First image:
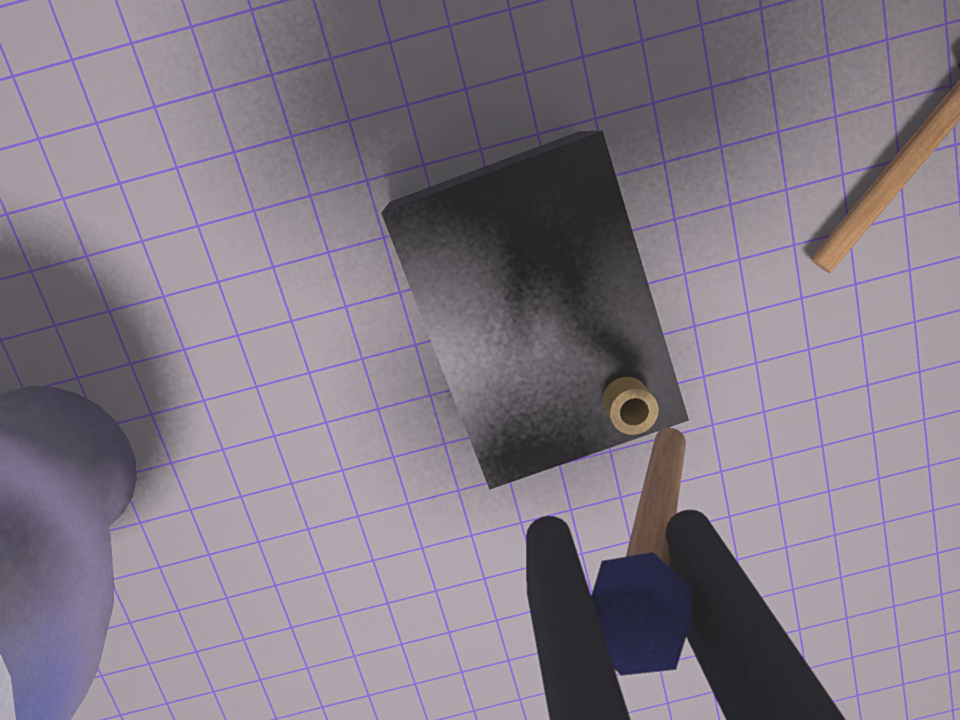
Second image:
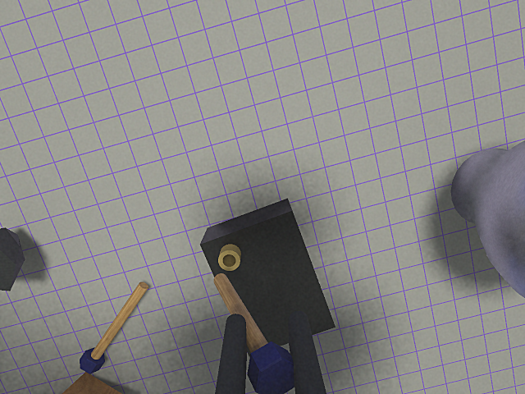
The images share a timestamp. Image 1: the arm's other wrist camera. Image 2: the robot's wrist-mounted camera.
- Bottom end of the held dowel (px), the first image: x=670, y=442
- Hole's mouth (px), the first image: x=634, y=411
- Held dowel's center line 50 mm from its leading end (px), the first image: x=646, y=568
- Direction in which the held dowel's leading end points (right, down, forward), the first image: [0.29, -0.25, 0.92]
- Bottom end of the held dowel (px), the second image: x=220, y=279
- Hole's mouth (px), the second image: x=229, y=260
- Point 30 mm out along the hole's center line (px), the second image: x=223, y=288
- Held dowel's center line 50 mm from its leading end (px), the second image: x=258, y=347
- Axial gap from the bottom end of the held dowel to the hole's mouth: 19.7 mm
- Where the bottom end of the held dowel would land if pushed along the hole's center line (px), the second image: x=224, y=262
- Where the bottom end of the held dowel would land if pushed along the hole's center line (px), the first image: x=645, y=408
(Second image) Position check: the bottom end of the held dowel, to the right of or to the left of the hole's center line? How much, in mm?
Left, 2.2 mm
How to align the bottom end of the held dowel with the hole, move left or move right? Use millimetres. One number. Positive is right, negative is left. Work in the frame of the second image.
2.2
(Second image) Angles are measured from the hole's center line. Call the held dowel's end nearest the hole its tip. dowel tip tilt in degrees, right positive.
-19
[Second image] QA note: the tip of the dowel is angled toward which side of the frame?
Left
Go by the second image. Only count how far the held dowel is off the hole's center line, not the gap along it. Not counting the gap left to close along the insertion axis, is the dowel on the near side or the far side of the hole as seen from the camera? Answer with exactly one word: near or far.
far
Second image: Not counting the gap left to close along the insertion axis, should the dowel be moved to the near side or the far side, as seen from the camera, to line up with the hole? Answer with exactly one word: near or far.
near
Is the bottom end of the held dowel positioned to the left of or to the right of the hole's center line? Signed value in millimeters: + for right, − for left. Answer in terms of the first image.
2.4
